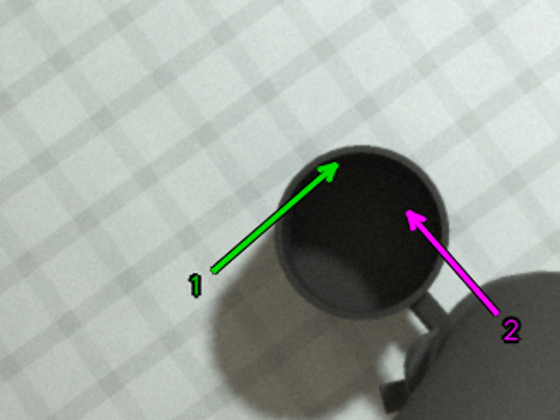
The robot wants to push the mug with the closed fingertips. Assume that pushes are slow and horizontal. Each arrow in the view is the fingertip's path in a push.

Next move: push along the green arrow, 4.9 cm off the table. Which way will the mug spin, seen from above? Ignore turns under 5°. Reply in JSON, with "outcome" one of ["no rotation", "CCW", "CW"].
{"outcome": "CW"}
